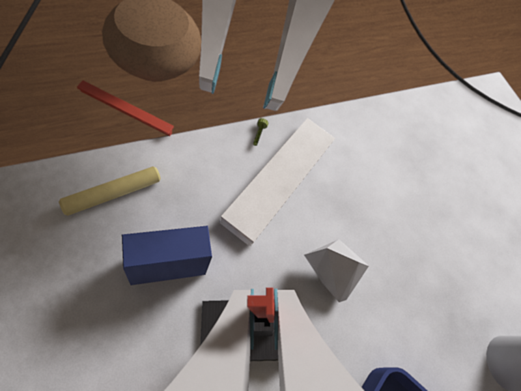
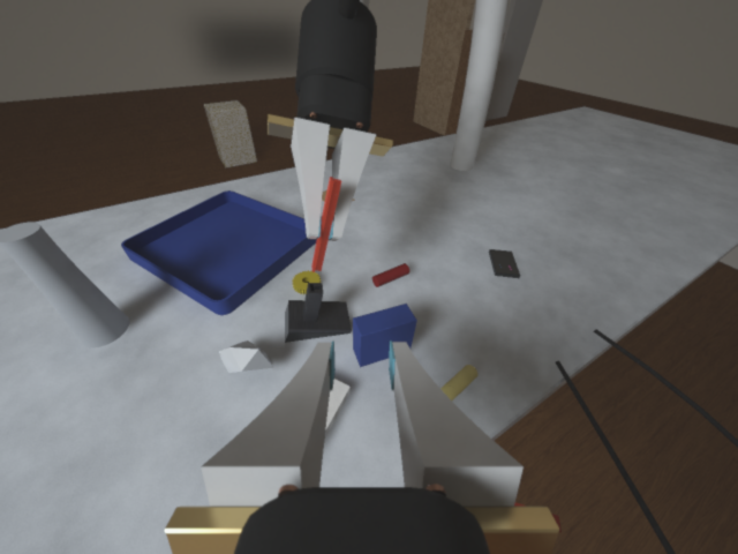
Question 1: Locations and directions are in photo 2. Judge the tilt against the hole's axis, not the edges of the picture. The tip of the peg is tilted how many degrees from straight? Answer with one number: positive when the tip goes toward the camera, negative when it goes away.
+5°

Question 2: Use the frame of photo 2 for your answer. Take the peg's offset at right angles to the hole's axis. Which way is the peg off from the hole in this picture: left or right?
left

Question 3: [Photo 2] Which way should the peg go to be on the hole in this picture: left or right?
right
